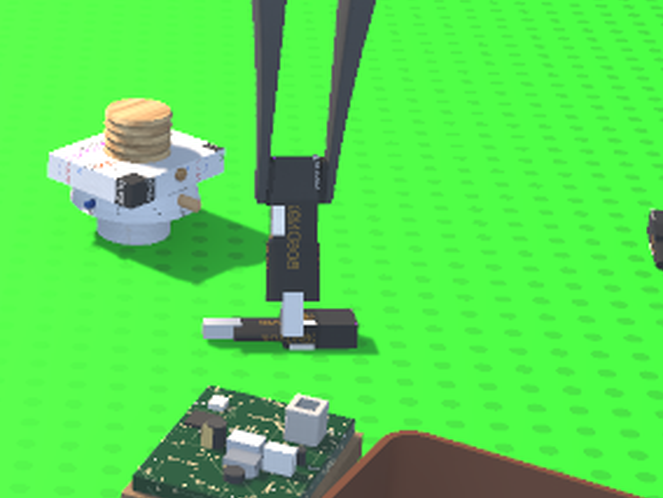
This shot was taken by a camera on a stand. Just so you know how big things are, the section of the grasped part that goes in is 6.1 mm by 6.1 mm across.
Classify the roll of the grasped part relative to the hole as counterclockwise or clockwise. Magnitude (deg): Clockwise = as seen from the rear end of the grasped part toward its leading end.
Can't tell exactly from this view: probably between 9° clockwise and 47° counterclockwise. A closer look or another angle would help.
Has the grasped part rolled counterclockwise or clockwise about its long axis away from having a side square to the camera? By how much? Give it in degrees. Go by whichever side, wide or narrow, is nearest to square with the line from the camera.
Can't tell exactly from this view: somewhere between 13° clockwise and 43° counterclockwise. I'd look again from closer, or from another side.
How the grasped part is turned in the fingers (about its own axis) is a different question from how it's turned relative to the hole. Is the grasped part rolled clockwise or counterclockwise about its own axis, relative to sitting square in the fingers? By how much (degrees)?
Can't tell exactly from this view: probably between 38° clockwise and 18° counterclockwise. I'd look again from closer, or from another side.
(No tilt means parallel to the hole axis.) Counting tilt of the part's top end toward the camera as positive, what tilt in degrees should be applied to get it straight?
23°
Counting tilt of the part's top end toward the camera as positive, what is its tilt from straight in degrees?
-23°
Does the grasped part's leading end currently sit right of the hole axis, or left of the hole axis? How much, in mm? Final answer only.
left, 7.0 mm
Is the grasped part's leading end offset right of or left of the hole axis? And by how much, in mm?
left, 7.0 mm
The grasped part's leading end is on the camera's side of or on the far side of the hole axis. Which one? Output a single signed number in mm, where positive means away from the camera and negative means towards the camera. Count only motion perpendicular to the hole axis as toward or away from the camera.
-9.9
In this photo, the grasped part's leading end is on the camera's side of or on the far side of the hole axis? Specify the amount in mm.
camera's side, 9.9 mm
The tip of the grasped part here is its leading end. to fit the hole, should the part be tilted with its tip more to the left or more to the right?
left
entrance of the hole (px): (307, 404)
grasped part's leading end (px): (292, 335)
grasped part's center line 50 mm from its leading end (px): (293, 177)
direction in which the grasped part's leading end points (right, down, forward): [0.00, 1.00, 0.08]
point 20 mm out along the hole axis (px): (312, 350)
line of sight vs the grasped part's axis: 86°
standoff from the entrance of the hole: 29.6 mm
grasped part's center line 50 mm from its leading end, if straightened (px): (304, 190)
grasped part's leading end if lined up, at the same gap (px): (315, 323)
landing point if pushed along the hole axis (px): (285, 416)
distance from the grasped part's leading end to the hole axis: 12.1 mm
